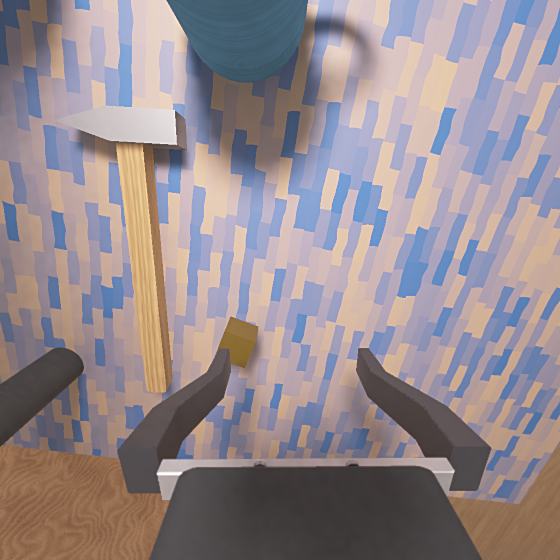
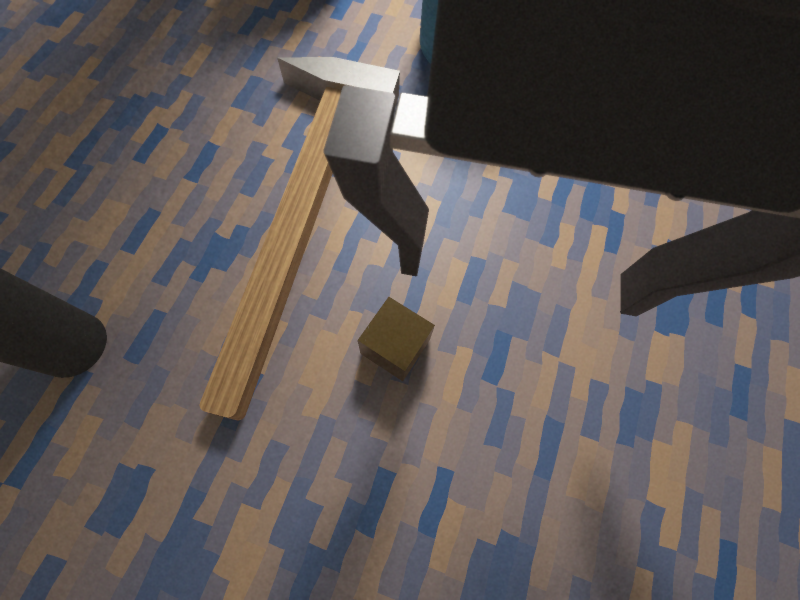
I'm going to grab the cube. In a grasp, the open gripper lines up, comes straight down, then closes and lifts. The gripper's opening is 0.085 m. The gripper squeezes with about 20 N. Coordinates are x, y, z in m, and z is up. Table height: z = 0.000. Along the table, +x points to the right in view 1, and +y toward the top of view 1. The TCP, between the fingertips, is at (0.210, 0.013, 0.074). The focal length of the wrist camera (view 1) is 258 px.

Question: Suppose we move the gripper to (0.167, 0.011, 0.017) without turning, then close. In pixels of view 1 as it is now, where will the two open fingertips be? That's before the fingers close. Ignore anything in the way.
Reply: (193, 323) and (289, 323)

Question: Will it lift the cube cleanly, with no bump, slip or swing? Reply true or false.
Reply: false

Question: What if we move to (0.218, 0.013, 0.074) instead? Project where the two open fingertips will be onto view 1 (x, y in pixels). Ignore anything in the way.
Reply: (242, 360) and (369, 359)

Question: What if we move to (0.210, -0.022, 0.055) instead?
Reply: (237, 384) and (346, 383)
